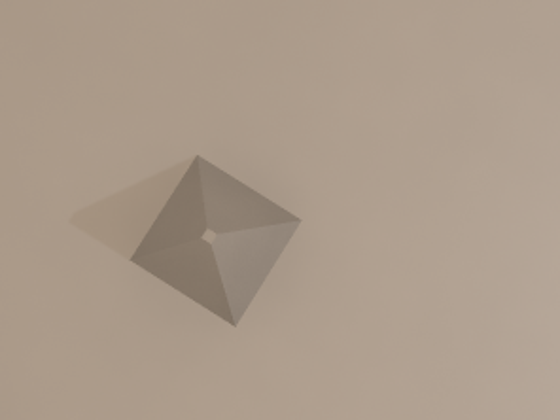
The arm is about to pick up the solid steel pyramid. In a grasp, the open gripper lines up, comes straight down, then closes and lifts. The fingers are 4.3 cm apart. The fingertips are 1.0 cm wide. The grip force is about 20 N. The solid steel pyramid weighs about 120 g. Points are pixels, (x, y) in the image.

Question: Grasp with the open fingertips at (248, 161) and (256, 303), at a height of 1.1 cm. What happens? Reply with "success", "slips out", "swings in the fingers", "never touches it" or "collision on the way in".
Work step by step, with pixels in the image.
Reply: Way in: clear.
The fingers overlap it by 1.1 cm from their tips.
They meet a corner or a slope.
That's too steep for friction to hold.
Answer: slips out
